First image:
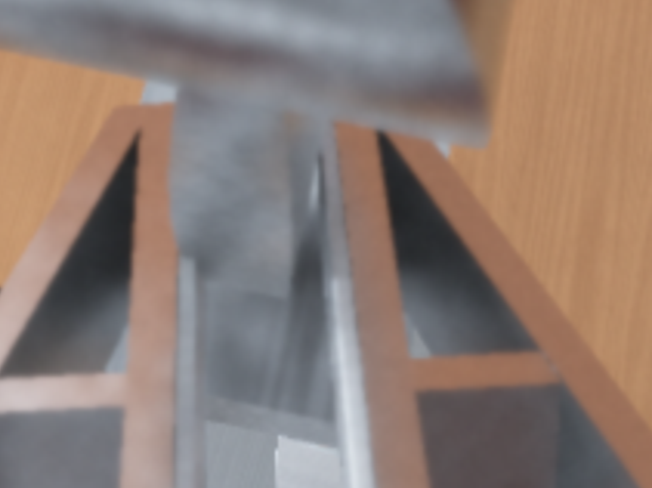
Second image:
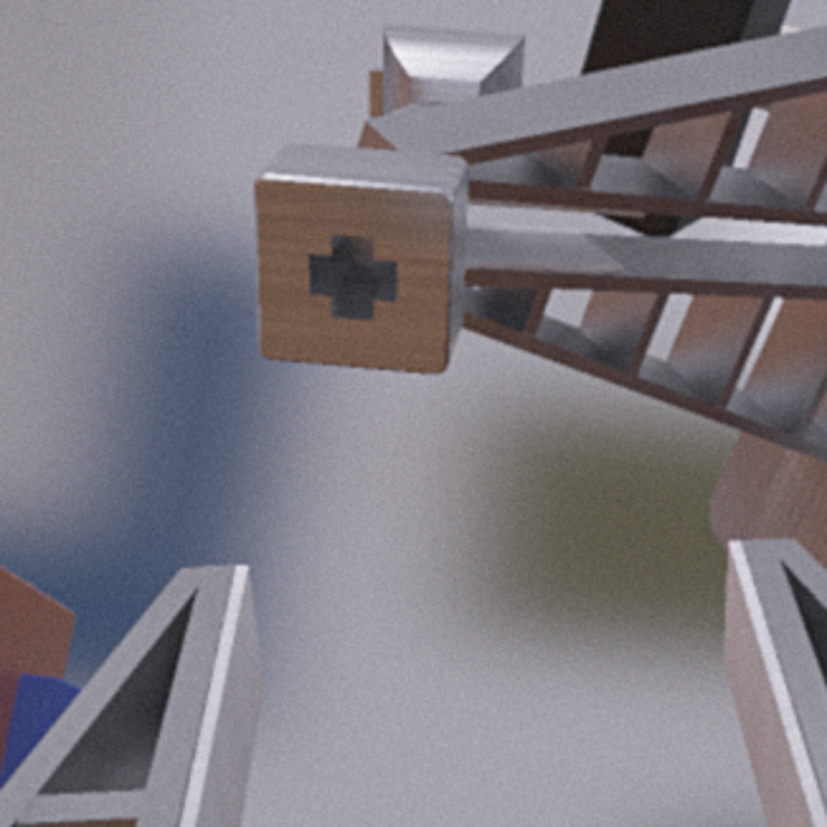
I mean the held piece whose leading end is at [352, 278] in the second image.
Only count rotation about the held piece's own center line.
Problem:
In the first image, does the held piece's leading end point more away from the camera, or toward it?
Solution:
away
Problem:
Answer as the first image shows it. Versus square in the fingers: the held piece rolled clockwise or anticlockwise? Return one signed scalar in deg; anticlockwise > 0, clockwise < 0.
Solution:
-15
